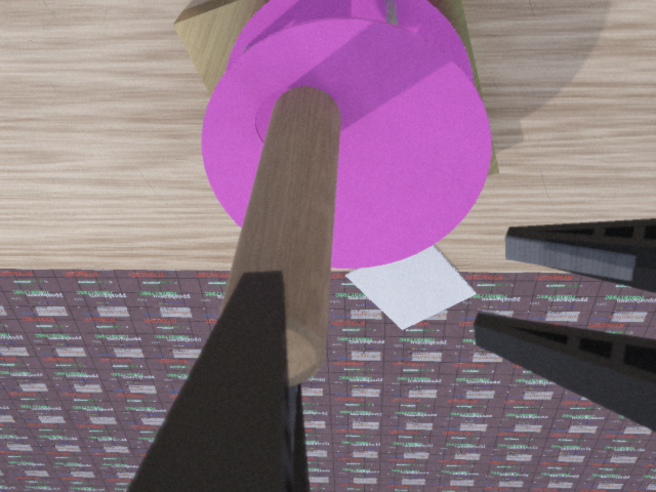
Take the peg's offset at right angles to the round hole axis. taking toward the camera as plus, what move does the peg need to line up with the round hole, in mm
-5.9 mm
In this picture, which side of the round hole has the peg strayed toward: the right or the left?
It has strayed toward the right.
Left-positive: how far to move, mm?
4.7 mm
